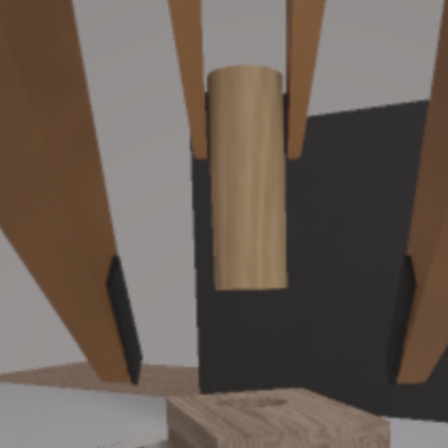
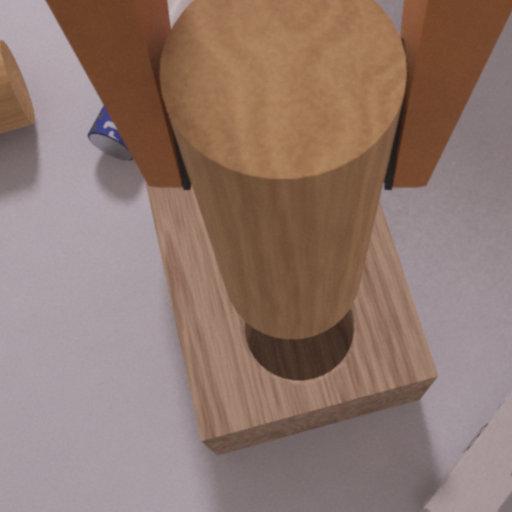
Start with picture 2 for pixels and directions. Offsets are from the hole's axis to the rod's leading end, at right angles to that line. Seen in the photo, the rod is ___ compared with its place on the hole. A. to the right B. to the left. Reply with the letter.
B

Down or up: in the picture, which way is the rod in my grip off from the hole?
down

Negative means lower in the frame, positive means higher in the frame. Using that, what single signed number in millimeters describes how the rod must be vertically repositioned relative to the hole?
+1 mm
